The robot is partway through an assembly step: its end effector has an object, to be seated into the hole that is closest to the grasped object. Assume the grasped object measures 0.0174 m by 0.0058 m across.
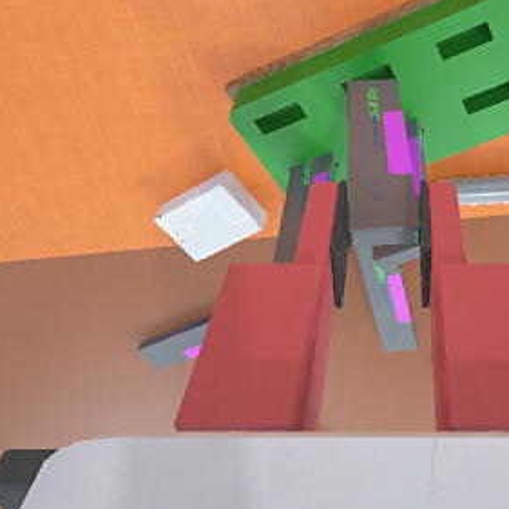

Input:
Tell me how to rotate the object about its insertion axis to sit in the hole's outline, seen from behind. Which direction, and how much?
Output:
Counterclockwise, 24.5 degrees
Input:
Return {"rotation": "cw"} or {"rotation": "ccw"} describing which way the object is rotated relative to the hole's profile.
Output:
{"rotation": "cw"}
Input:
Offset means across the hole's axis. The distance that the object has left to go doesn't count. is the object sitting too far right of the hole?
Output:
yes
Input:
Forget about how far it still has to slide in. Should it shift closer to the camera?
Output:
No
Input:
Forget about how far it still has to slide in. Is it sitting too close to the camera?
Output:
Yes
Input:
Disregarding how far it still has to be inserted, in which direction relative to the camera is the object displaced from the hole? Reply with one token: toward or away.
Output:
toward
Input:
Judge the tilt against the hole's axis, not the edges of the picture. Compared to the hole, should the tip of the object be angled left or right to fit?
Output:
Right.
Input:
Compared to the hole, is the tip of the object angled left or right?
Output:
Left.
